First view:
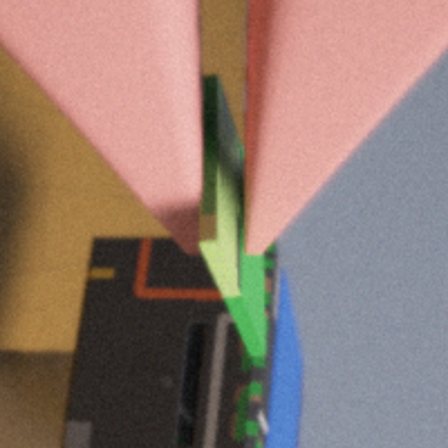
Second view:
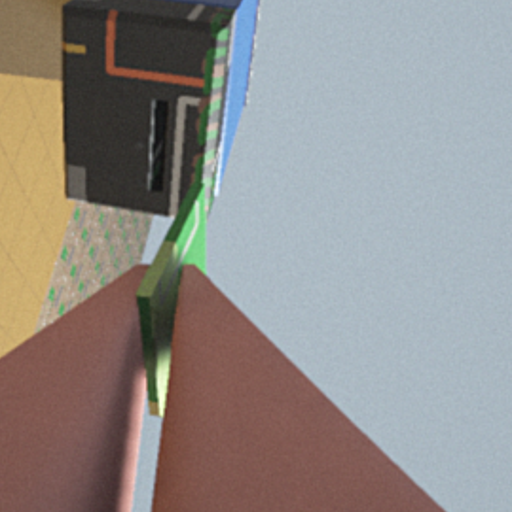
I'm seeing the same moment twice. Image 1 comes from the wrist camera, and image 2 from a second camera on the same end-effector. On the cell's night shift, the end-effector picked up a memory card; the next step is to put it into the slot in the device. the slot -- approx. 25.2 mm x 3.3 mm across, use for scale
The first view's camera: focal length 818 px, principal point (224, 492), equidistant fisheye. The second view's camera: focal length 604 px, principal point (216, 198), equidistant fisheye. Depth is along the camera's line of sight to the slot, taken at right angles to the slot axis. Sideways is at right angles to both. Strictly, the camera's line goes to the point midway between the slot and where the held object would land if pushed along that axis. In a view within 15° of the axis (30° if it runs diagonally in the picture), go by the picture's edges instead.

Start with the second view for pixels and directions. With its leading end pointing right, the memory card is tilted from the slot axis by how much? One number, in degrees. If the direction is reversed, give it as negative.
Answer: +4

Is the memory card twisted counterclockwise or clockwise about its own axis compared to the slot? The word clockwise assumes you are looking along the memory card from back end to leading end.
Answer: counterclockwise

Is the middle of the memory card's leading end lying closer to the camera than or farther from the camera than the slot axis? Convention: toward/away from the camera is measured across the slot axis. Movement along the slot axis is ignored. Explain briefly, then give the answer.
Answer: The second view: leading end at (200, 241), slot at (158, 148)
The first view: leading end at (257, 280), slot at (190, 382)
Let g be the gap along the axis, d the offset away from the second view's camera, and s the offset to the right in the second view
s ≈ 15.4 mm
In the second view it looks 11.5 mm out along the axis: 0.51 g + 0.86 d - 0.09 s = 11.5
In the first view it looks 7.3 mm out along the axis: 0.35 g - 0.57 d - 0.74 s = 7.3
Solving: g = 39.6 mm, d = -8.5 mm
So: closer
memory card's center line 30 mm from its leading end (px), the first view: (213, 161)
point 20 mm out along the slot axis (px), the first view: (168, 347)
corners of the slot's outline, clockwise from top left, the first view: (189, 321), (206, 321), (192, 446), (174, 445)
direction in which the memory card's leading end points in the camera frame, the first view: [0.20, 0.22, 0.96]
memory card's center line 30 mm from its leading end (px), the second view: (153, 352)
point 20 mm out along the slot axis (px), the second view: (136, 189)
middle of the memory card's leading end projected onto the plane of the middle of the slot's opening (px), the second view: (229, 143)
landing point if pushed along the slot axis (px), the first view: (281, 366)
